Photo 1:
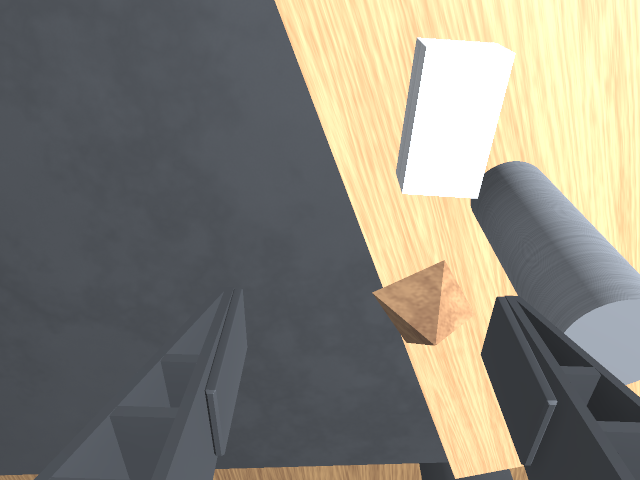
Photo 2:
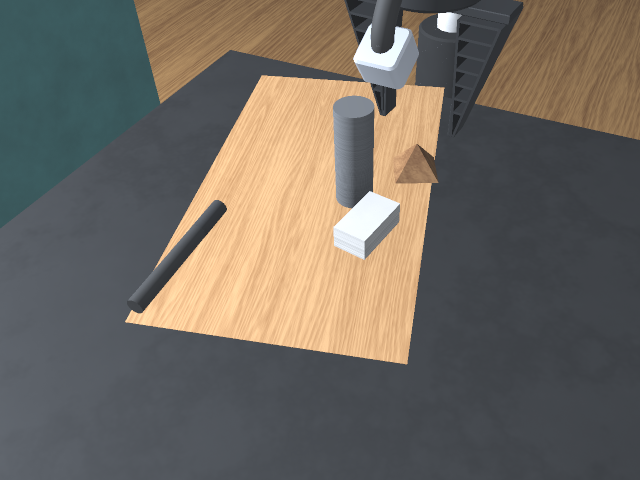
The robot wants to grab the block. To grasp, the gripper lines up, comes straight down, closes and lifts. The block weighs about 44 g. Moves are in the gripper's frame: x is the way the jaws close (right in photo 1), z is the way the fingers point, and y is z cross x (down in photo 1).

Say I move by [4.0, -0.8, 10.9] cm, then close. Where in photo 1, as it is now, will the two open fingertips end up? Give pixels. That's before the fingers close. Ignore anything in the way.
[383, 129] and [513, 133]

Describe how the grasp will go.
The fingers miss it, and close on air.

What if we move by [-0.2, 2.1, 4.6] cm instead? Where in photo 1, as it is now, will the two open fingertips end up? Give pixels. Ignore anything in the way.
[264, 274] and [427, 279]

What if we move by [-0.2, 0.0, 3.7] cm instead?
[257, 231] and [442, 237]

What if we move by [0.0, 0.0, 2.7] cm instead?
[261, 250] and [458, 256]

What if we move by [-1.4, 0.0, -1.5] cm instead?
[158, 366] and [433, 375]
